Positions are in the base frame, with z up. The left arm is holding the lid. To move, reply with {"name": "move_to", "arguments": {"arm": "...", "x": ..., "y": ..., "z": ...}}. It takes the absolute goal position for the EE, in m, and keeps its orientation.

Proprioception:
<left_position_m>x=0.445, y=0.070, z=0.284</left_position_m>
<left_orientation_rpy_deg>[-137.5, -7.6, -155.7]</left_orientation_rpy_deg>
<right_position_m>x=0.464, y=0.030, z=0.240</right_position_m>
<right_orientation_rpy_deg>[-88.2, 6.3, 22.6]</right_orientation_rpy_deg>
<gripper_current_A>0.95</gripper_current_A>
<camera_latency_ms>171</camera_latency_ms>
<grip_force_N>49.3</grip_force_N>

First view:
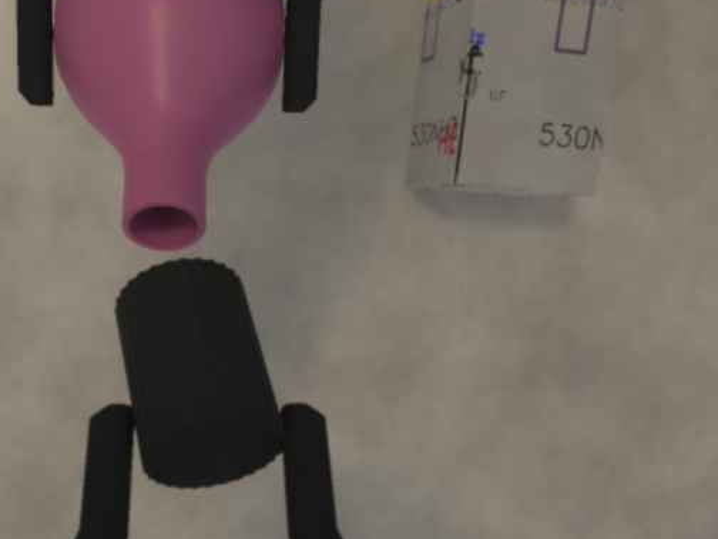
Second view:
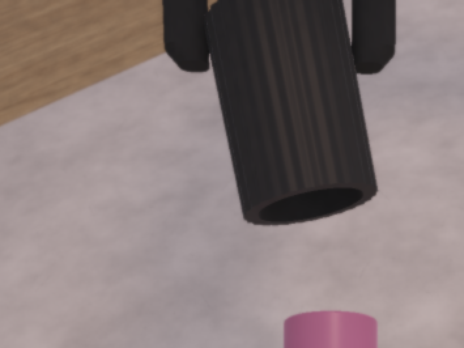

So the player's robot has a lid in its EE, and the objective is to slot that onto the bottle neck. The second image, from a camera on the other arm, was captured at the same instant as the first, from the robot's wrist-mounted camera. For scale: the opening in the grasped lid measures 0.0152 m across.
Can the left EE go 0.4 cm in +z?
{"name": "move_to", "arguments": {"arm": "left", "x": 0.445, "y": 0.070, "z": 0.288}}

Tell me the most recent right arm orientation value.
[-88.2, 6.3, 22.6]
